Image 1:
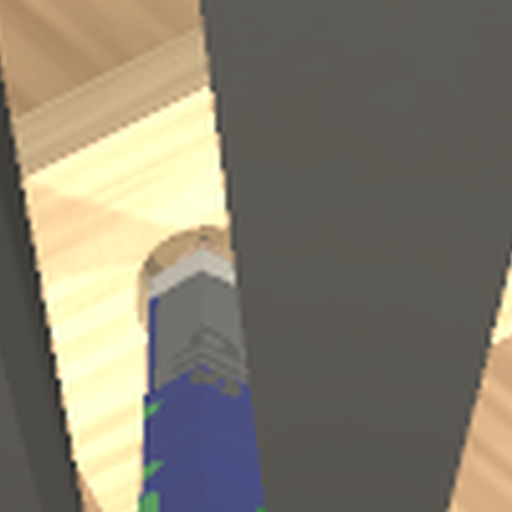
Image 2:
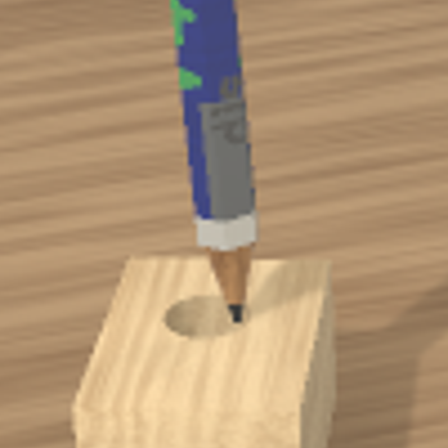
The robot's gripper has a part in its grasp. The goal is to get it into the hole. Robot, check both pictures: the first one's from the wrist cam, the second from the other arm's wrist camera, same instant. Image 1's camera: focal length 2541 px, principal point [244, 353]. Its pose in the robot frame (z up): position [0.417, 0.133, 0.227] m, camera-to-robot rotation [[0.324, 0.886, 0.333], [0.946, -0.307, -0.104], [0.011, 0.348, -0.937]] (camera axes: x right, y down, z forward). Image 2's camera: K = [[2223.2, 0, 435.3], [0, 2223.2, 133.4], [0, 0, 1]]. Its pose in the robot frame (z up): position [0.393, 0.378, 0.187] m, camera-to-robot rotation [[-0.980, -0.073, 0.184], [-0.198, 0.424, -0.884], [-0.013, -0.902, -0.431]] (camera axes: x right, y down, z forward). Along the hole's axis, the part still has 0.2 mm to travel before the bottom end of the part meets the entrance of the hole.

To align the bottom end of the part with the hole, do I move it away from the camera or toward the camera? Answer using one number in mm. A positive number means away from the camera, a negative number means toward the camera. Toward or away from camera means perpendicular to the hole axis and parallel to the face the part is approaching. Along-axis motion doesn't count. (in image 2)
+2.6
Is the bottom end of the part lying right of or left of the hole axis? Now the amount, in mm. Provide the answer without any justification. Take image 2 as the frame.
4.2 mm right
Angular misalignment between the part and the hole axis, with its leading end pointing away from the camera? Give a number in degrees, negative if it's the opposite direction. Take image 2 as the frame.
-1
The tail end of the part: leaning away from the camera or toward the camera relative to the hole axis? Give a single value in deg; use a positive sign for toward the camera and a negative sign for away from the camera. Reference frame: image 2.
-1
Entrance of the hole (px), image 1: [209, 297]
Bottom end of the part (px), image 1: [203, 242]
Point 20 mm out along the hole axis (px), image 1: [208, 382]
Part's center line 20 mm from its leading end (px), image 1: [203, 334]
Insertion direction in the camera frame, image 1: [-0.01, -0.35, 0.94]
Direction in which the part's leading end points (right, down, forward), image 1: [-0.02, -0.39, 0.92]
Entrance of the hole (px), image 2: [207, 316]
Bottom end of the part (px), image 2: [237, 321]
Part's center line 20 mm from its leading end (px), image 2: [224, 198]
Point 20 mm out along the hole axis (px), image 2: [199, 193]
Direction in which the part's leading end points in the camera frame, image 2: [0.06, 0.91, 0.41]
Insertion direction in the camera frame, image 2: [0.01, 0.90, 0.43]
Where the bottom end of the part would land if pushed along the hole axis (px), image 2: [237, 323]
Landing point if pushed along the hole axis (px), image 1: [203, 241]
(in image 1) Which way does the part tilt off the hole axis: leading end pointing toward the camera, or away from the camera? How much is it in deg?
3° toward
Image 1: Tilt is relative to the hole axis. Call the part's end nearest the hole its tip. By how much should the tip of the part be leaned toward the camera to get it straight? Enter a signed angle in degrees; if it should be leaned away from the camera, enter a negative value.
-3°
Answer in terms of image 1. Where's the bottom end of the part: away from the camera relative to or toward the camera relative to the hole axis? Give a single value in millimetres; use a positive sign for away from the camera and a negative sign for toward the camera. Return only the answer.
-5.0
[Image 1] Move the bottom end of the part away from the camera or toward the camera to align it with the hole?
Away
